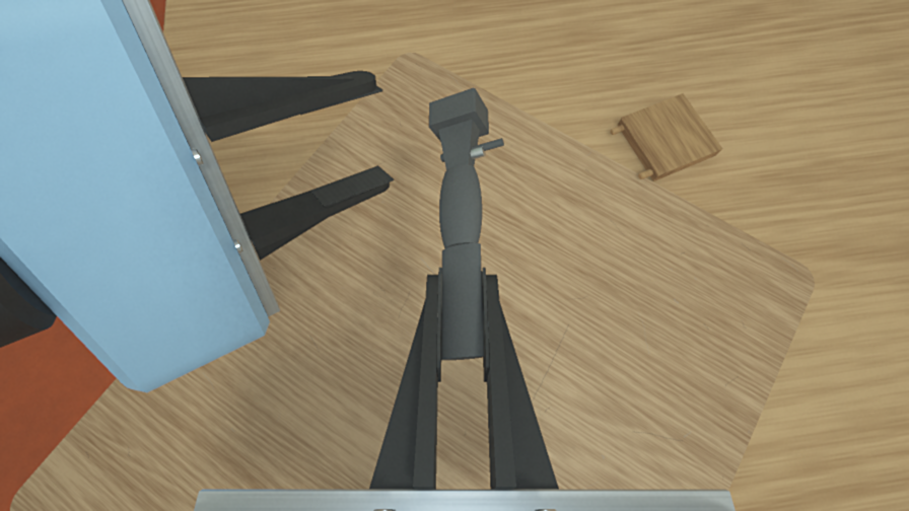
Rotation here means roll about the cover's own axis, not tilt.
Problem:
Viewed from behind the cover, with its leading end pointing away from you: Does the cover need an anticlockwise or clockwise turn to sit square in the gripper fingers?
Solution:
clockwise
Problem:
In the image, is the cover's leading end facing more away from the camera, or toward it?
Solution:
away
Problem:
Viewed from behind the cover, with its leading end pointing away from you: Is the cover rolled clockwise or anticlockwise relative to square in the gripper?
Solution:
anticlockwise
